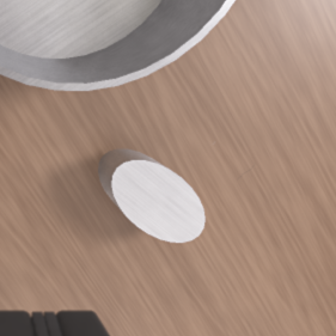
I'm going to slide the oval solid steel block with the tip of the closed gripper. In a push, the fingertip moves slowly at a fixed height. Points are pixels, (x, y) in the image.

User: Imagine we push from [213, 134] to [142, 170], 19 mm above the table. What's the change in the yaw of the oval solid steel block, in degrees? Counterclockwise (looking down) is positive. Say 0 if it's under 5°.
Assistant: 33
